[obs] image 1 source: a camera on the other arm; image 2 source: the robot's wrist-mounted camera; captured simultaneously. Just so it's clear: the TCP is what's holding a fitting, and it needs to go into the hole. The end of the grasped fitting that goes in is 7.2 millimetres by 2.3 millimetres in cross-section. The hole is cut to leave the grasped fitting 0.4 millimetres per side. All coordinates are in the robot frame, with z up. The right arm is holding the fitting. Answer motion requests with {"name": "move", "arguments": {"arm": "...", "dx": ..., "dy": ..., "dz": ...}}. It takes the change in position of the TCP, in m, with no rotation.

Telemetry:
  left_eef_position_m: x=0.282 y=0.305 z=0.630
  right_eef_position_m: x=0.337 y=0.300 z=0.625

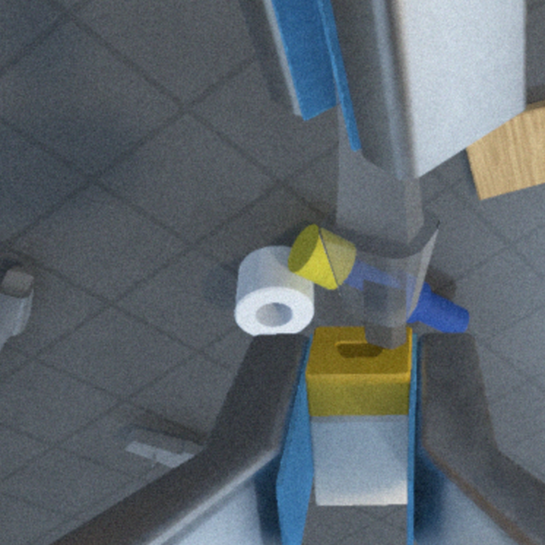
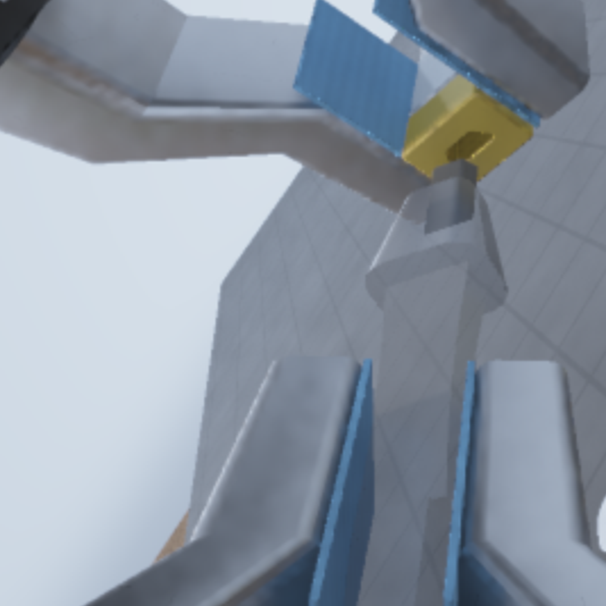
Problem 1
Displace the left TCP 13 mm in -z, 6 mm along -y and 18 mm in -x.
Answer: {"name": "move", "arguments": {"arm": "left", "dx": -0.018, "dy": -0.006, "dz": -0.013}}
